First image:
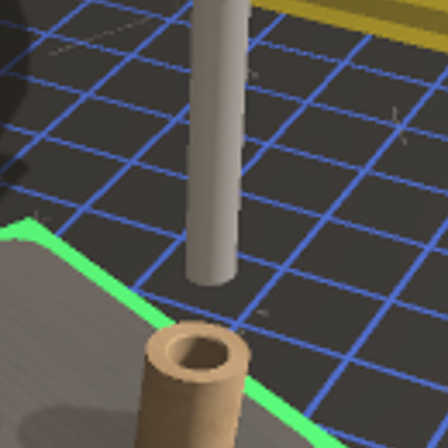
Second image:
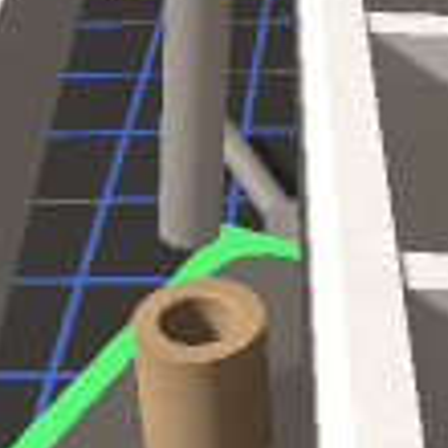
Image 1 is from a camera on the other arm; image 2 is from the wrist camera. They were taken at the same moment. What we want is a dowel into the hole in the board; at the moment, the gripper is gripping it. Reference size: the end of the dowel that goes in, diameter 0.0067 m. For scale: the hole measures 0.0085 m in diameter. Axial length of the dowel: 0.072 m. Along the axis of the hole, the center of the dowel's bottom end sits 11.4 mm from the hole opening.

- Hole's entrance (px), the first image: [197, 351]
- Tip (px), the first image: [210, 274]
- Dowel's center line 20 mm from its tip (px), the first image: [216, 121]
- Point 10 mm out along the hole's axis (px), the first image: [207, 285]
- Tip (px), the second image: [189, 233]
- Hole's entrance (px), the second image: [198, 318]
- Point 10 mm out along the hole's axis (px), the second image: [191, 241]
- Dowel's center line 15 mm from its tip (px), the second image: [194, 111]
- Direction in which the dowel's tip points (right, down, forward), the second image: [-0.05, 0.94, 0.34]
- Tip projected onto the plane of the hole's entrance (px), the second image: [197, 320]
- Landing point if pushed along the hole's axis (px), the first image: [198, 350]

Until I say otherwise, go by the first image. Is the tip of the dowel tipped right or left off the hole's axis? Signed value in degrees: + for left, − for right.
-6

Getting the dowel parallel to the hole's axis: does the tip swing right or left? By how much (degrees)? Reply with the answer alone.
6 deg left
